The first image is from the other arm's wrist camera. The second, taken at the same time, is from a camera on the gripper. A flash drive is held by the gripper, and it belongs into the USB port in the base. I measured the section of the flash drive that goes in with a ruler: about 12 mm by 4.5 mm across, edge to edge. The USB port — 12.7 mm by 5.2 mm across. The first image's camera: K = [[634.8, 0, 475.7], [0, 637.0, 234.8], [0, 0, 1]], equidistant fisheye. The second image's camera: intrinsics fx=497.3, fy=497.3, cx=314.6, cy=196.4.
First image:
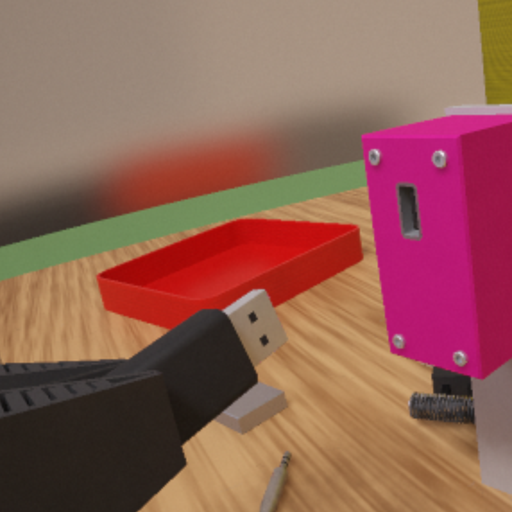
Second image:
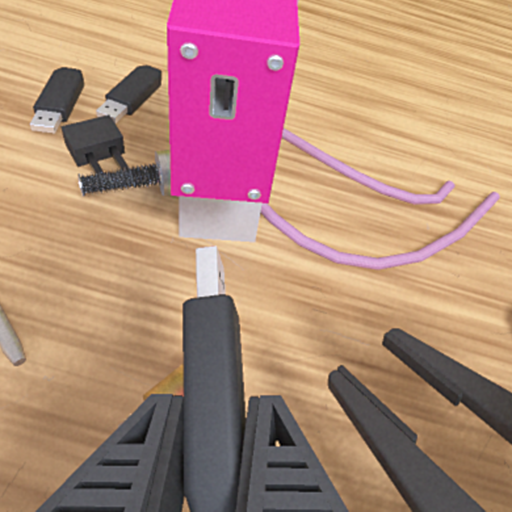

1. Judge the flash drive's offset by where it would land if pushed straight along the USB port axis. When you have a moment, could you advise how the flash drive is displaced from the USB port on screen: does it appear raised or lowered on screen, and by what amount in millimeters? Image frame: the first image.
Lowered, 9.6 mm

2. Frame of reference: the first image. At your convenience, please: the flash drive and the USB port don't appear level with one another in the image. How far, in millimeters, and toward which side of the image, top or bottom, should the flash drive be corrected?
Toward the top, 9.6 mm

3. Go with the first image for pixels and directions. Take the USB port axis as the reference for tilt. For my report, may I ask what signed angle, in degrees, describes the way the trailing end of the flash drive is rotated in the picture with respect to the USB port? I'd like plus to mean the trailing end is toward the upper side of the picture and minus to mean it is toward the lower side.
-10°

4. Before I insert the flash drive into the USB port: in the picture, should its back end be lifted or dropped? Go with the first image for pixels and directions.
Lifted

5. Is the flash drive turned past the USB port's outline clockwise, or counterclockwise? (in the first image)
counterclockwise

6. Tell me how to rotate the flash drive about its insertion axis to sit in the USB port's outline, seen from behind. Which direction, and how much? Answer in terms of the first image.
Clockwise, 11 degrees

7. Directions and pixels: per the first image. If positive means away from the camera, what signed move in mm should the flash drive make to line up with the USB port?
-3.2 mm

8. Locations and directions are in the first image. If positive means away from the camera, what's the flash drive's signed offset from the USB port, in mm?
+3.2 mm

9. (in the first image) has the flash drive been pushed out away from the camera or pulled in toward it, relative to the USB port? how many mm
pushed out away from the camera, 3.2 mm

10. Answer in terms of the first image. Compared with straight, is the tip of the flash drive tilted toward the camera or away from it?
The tip is tilted 3° away from the camera.

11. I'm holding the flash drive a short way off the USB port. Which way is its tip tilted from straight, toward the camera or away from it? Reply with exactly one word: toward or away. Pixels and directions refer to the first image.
away
